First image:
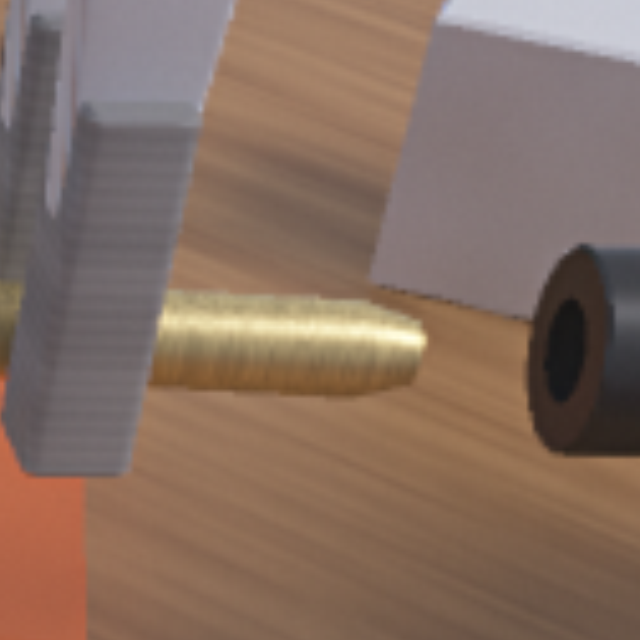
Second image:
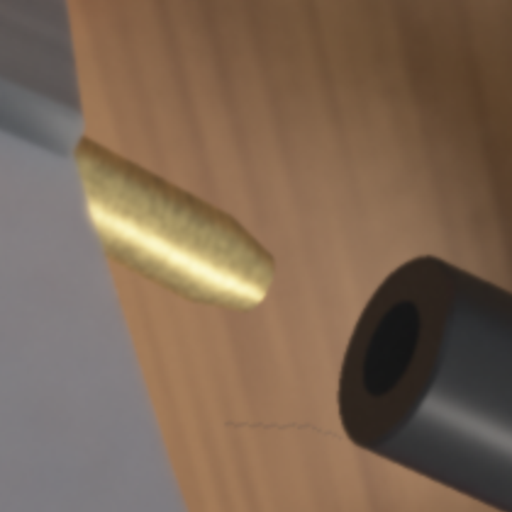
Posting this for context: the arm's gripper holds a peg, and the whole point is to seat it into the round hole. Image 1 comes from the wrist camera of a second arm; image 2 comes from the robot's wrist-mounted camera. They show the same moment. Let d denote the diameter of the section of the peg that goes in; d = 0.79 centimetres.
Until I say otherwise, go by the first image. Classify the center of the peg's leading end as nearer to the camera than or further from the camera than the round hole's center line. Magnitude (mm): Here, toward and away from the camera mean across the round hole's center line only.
further, 0.2 mm
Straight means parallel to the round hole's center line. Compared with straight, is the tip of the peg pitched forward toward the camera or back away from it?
The tip is pitched forward toward the camera.
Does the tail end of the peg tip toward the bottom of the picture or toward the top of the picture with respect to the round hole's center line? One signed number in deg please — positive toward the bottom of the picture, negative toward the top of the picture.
-1
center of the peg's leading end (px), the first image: (412, 353)
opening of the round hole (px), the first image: (565, 350)
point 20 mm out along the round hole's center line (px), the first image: (328, 343)
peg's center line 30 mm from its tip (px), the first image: (50, 333)
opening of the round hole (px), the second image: (390, 348)
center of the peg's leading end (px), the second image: (256, 283)
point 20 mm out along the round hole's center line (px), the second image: (180, 250)
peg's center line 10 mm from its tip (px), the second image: (154, 228)
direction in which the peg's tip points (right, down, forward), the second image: [0.86, 0.48, 0.15]
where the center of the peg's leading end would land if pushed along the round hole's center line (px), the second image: (389, 344)
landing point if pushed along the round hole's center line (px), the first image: (563, 357)
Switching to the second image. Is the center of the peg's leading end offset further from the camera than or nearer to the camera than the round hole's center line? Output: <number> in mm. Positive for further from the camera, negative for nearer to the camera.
0.6
